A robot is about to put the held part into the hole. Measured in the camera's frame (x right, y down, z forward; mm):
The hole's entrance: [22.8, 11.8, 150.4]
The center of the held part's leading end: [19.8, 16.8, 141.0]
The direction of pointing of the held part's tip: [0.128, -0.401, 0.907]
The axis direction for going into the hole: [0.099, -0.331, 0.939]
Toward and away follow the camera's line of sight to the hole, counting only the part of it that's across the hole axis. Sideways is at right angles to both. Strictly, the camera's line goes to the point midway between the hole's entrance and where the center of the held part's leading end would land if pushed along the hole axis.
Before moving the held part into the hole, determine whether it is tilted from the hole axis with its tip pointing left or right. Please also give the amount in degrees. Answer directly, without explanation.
right, 2.2 deg

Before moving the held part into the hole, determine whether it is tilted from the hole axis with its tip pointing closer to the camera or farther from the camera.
closer

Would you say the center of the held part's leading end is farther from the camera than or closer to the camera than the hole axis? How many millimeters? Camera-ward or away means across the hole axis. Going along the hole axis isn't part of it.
farther, 1 mm

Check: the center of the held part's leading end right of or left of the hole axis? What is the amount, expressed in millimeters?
left, 2 mm
